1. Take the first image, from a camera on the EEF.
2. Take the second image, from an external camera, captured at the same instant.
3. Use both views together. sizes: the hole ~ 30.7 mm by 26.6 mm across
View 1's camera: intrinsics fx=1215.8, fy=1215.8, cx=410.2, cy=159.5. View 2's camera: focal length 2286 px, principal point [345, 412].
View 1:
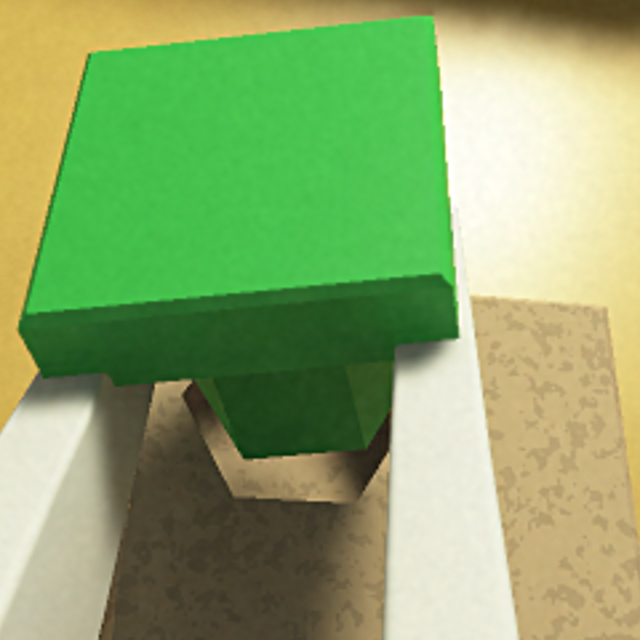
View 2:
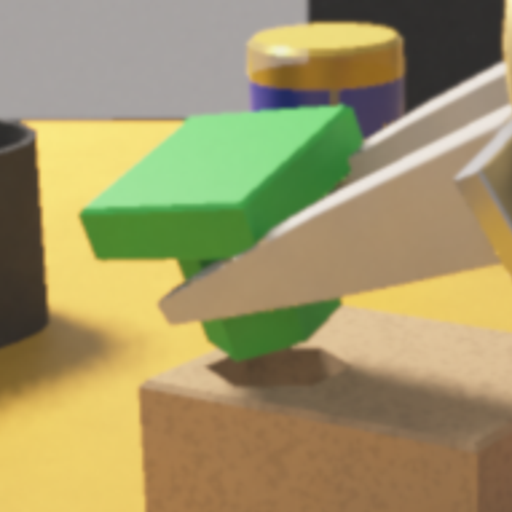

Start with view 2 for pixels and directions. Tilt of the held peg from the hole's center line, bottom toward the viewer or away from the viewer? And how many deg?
9° away

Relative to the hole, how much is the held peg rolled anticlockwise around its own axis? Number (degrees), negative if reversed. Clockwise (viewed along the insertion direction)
0

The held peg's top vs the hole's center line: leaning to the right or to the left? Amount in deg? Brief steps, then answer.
Bottom at [275, 323]
30 mm back along its center line: [227, 193]
If it were straight, that would be at [269, 179]
The difference has a component of 43.1 px to the left
At about 5.04 px/mm, that's 43.1 / 5.04 = 8.6 mm
Its top leans asin(8.6 / 30) = 17° that way, so its bottom points to the right
Answer: 17° left

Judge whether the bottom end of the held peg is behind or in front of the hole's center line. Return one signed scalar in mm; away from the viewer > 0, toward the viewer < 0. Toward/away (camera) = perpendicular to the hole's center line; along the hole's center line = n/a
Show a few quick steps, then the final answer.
View 2: bottom at [275, 323], hole at [278, 366]
View 1: bottom at [308, 367], hole at [299, 402]
Let g be the gap along the axis, d the offset away from view 2's camera, and s the offset to the right in view 2
s ≈ -0.3 mm
In view 2 it looks 8.7 mm out along the axis: 0.95 g + 0.3 d = 8.7
In view 1 it looks 0.0 mm across the axis (right is positive): 0.7 d + 0.72 s = 0.0
Solving: g = 9.1 mm, d = 0.3 mm
Answer: +0.3
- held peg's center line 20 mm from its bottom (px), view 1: [278, 263]
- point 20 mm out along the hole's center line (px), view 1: [317, 327]
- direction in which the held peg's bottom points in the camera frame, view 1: [0.11, 0.71, 0.69]
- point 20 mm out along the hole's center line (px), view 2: [274, 271]
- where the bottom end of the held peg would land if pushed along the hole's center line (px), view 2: [276, 365]
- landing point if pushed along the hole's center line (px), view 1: [300, 399]
